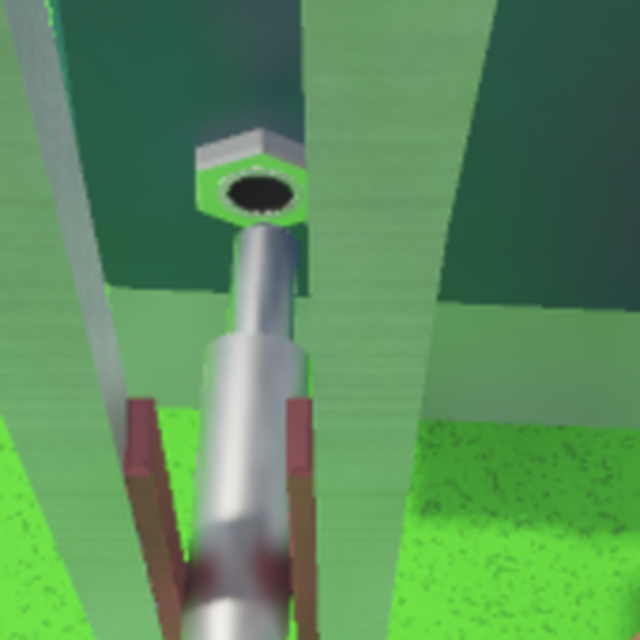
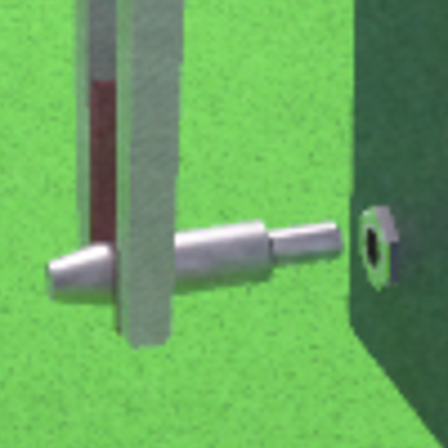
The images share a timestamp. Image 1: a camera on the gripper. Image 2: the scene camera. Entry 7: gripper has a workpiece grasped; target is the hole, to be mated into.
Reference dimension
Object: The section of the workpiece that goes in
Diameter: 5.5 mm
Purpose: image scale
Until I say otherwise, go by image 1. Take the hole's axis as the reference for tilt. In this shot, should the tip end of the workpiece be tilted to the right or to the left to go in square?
It should be tilted to the left.
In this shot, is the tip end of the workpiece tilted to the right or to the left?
It's tilted to the right.
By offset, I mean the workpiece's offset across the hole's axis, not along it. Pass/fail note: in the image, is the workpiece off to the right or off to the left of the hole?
Off to the right
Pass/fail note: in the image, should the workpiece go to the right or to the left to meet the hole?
To the left
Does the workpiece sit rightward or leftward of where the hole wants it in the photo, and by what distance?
Rightward, 0.7 mm
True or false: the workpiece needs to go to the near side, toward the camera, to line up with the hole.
False
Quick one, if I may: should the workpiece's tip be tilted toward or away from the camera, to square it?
Away
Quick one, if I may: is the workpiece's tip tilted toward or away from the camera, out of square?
Toward
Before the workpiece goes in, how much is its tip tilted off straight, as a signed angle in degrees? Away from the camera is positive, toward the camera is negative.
-2.8°
